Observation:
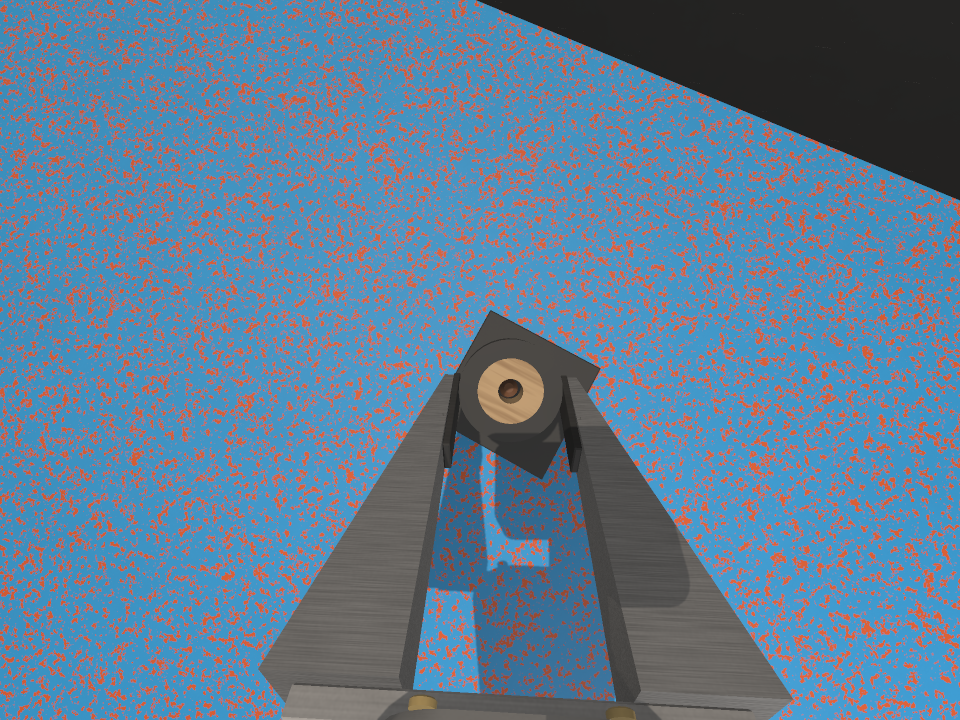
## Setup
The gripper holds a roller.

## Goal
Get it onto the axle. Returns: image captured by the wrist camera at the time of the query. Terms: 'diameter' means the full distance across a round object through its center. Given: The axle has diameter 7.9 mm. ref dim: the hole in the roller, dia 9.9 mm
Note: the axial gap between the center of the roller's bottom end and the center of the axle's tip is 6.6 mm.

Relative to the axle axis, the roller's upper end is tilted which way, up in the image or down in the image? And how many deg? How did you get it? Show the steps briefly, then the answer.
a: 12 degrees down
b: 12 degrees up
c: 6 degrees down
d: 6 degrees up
Bottom at (509, 387)
10 mm back along its center line: (510, 391)
If it were straight, that would be at (509, 386)
The difference has a component of 5.0 px down in the image
At about 2.54 px/mm, that's 5.0 / 2.54 = 2.0 mm
Its upper end leans asin(2.0 / 10) = 12° that way, so its bottom points up in the image
=> a

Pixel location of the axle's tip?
(508, 387)

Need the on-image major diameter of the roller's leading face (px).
98 px

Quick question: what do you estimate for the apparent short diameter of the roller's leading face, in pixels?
96 px

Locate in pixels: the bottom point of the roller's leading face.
(508, 434)

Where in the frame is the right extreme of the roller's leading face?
(557, 386)

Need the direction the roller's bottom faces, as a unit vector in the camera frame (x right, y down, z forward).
[0.01, -0.10, 1.00]

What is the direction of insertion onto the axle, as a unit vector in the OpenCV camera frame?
[0.04, 0.10, 0.99]

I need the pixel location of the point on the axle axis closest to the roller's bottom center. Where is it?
(509, 387)

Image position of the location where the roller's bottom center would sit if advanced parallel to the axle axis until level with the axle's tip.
(508, 387)

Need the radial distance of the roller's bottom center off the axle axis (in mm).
0.2 mm
